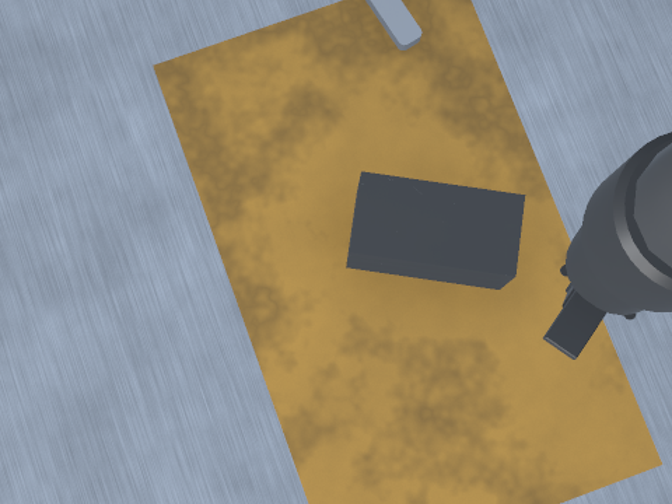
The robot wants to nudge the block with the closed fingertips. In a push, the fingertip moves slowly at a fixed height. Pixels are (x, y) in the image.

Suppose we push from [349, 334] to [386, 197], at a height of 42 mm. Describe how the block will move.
It slides, and turns clockwise by about 45° (seen from above).

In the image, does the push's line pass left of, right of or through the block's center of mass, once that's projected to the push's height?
Left of it

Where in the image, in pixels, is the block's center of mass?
[432, 232]

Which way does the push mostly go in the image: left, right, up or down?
up
